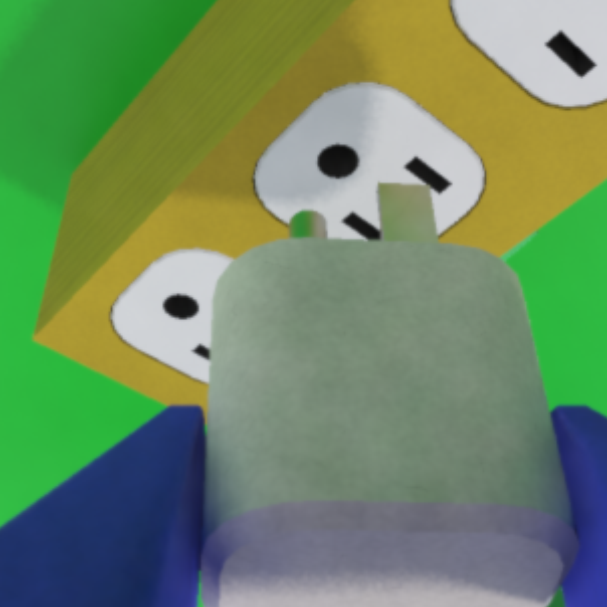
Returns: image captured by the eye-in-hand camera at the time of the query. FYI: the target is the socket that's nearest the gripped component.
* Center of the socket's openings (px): (369, 184)
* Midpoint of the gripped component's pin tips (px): (354, 223)
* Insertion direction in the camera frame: [0.00, -0.77, 0.63]
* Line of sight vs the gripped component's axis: 42.3 degrees
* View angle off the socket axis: 38.7 degrees
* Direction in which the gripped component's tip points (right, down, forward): [-0.03, -0.79, 0.62]
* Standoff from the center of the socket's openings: 14 mm
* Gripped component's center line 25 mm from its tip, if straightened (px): (361, 375)
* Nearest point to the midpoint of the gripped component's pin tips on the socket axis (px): (374, 254)
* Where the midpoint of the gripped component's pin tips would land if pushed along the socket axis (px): (350, 152)

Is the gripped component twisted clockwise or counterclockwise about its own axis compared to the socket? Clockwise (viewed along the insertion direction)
Counterclockwise

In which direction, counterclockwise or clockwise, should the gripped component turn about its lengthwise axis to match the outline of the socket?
Clockwise

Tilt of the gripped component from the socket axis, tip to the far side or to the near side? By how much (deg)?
1.5 degrees to the near side

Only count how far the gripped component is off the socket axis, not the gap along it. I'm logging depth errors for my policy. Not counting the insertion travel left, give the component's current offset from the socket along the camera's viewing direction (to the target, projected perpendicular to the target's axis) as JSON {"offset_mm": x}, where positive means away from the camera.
{"offset_mm": -5}

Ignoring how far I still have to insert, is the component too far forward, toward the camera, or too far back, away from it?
It's too far forward.

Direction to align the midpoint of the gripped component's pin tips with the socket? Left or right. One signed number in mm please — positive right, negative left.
2

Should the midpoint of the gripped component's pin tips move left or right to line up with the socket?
Right

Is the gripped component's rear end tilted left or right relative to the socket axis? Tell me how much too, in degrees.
1.4 degrees right
